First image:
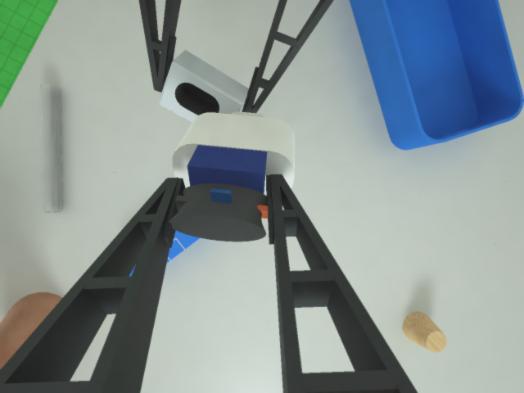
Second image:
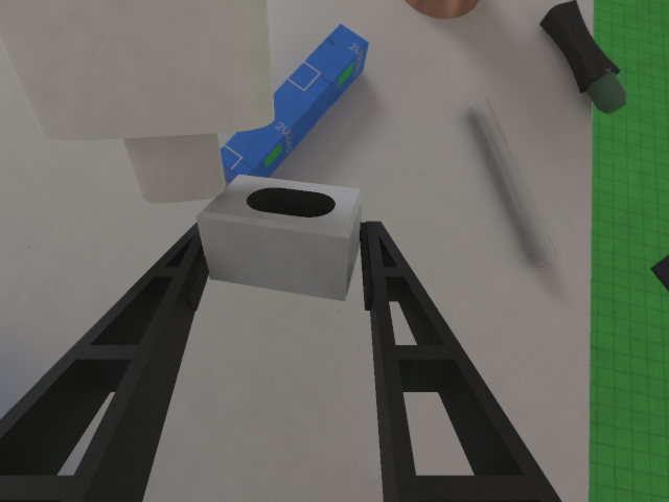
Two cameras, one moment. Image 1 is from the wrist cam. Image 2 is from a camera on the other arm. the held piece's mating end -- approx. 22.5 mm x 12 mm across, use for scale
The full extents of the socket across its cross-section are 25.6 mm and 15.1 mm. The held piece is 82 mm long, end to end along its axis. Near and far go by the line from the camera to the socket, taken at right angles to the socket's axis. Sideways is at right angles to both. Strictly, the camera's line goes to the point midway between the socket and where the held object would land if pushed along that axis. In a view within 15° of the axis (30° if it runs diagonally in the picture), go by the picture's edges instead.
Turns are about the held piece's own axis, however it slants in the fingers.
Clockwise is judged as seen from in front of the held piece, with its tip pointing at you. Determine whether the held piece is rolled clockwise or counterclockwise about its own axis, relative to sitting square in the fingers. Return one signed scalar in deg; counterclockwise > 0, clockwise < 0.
+4

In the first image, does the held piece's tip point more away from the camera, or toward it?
Away

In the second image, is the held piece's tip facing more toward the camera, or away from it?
Away

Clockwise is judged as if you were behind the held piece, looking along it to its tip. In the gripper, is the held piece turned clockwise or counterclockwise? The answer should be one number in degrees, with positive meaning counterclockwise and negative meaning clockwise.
-4
